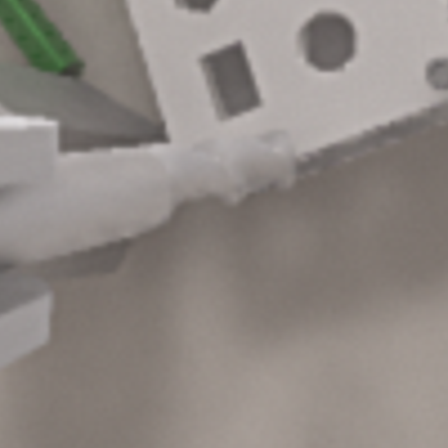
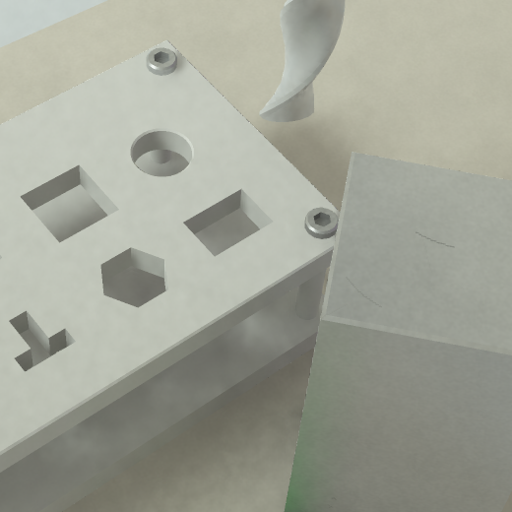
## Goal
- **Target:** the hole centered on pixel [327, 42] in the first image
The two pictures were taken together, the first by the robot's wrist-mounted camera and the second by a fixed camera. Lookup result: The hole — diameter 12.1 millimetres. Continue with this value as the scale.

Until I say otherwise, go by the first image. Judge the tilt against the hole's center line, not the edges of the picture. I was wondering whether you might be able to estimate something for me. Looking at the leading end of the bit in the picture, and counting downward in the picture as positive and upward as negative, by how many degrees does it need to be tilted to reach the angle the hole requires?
+5°
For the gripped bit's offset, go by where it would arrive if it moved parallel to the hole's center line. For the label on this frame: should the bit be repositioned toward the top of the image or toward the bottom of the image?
Top
